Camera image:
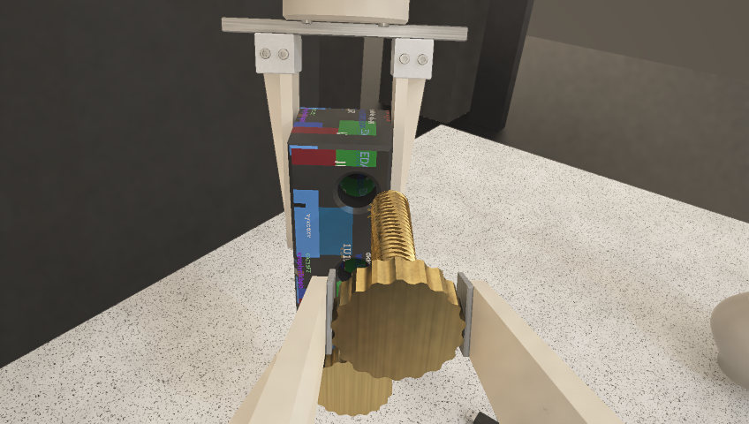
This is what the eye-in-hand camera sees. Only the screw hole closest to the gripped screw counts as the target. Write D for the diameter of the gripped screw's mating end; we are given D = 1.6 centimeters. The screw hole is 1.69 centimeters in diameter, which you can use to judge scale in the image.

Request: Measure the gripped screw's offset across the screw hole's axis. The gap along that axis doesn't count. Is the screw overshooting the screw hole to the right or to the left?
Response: right
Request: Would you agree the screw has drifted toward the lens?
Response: No
